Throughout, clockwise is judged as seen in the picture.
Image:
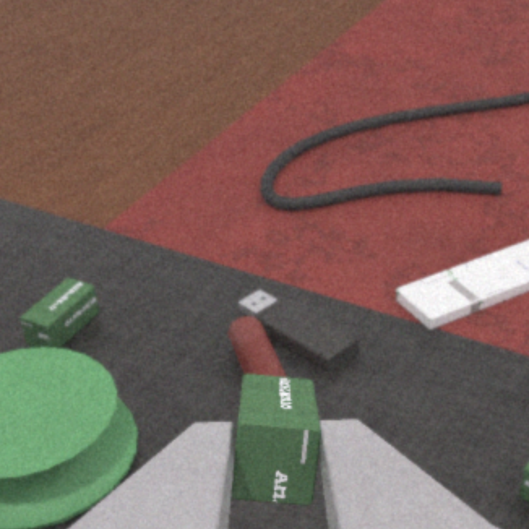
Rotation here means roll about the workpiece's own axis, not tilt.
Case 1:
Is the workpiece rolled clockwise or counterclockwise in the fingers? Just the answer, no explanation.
clockwise
